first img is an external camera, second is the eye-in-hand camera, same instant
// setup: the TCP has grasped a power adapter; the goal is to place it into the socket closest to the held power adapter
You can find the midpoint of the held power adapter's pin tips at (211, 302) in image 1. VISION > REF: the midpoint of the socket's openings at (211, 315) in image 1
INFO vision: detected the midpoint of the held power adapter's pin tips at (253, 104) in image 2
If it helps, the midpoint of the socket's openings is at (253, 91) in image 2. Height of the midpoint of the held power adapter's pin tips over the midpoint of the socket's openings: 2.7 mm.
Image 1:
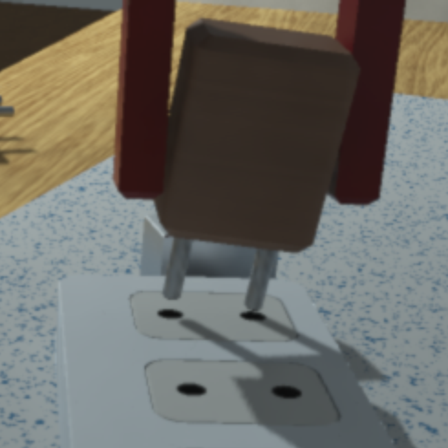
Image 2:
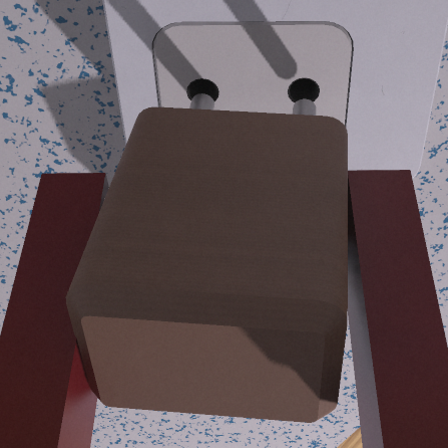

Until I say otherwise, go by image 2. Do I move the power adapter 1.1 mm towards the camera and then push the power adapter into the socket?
Not yet. Tilt the power adapter's tail end 6 degrees right, pivoting on its tip. Then make that move, and slide it straight in.
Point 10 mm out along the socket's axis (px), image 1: (216, 273)
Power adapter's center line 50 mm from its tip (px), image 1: (262, 83)
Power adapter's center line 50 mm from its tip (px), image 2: (216, 310)
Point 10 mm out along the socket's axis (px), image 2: (253, 123)
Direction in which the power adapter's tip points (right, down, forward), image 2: [0.08, -0.65, 0.76]
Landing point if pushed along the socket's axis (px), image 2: (253, 96)
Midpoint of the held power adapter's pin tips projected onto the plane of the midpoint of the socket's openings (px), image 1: (210, 313)
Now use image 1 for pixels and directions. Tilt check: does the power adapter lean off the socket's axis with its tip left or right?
Left
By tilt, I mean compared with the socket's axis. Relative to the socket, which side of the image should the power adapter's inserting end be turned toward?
Right
